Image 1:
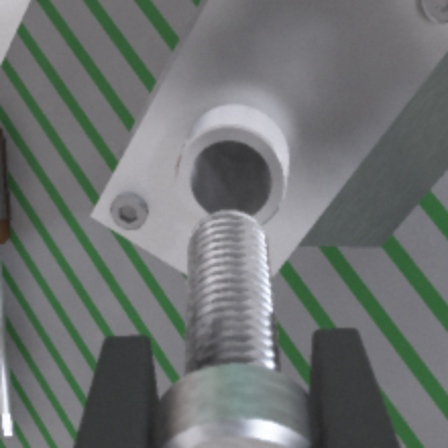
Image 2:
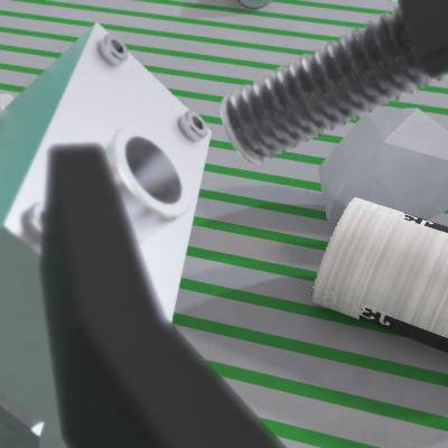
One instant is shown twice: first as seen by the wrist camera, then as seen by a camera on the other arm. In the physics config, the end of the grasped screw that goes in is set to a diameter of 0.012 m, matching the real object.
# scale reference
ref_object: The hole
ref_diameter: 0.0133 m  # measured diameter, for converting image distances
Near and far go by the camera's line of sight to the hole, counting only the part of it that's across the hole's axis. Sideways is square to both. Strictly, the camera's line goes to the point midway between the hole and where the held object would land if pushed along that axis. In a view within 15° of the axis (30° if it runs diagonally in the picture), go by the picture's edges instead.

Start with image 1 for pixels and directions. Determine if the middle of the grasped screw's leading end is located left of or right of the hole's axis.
right
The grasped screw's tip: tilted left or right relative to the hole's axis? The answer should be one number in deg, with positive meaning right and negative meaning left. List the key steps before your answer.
Tip at (228, 244)
30 mm back along its center line: (233, 382)
If it were straight, that would be at (202, 360)
The difference has a component of 34.9 px right
At about 8.44 px/mm, that's 34.9 / 8.44 = 4.1 mm
Its back end leans asin(4.1 / 30) = 8° that way, so its tip points left
Answer: -8
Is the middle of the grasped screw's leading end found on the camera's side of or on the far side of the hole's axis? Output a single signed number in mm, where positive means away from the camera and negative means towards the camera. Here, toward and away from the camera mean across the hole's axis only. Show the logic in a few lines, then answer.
Image 1: tip at (228, 244), hole at (230, 182)
Image 2: tip at (240, 130), hole at (153, 170)
Let g be the gap along the axis, d the offset away from image 1's camera, and s the offset to the right in image 1
s ≈ 1.7 mm
In image 1 it looks 8.6 mm out along the axis: 0.38 g + 0.92 d - 0.02 s = 8.6
In image 2 it looks 14.0 mm out along the axis: 0.87 g - 0.37 d + 0.32 s = 14.0
Solving: g = 16.6 mm, d = 2.5 mm
Answer: 2.5
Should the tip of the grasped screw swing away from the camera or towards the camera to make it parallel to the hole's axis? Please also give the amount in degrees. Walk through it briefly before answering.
Tip at (228, 244)
30 mm back along its center line: (233, 382)
If it were straight, that would be at (202, 360)
The difference has a component of 15.6 px away from the camera
At about 6.81 px/mm, that's 15.6 / 6.81 = 2.3 mm
Its back end leans asin(2.3 / 30) = 4° that way, so its tip points towards the camera
Answer: away, 4°
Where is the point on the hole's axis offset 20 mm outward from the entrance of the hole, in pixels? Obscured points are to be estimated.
(217, 237)
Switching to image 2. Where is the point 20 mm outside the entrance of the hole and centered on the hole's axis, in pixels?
(249, 100)
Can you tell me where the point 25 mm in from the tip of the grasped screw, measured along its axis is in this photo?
(402, 50)
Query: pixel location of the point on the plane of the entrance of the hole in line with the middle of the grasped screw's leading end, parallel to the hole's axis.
(162, 185)
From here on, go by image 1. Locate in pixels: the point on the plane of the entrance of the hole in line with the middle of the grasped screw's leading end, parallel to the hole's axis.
(237, 199)
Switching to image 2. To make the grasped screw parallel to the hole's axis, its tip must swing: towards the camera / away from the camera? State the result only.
away
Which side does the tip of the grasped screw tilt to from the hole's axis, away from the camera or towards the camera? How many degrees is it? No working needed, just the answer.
towards, 2°
